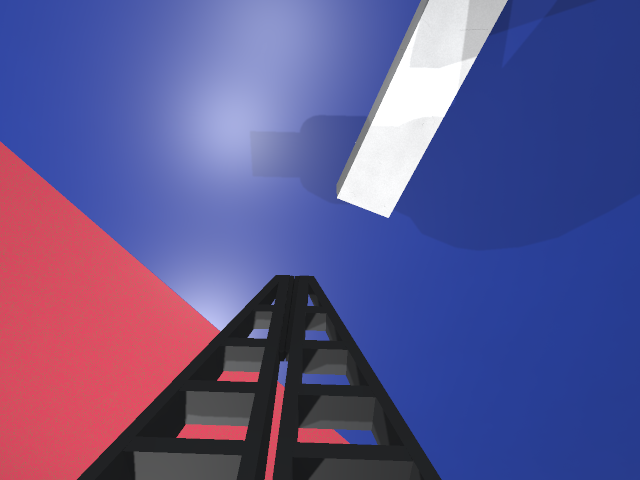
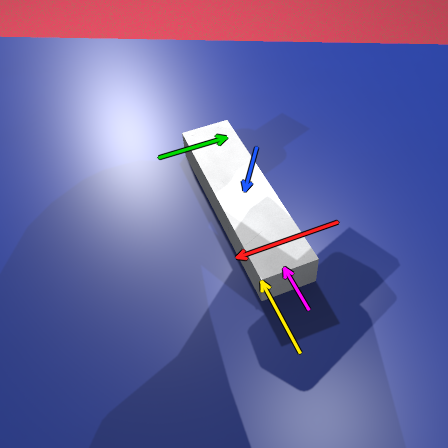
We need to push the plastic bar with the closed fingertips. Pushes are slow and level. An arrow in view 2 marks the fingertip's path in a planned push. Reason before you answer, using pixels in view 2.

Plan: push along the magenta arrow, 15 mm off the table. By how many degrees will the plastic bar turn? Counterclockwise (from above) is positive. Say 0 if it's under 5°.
Center of mass: (242, 199)
Path: (308, 309) to (284, 268)
The line of the push goes through the center of mass.
That leaves almost no lever to turn it.
Answer: 0
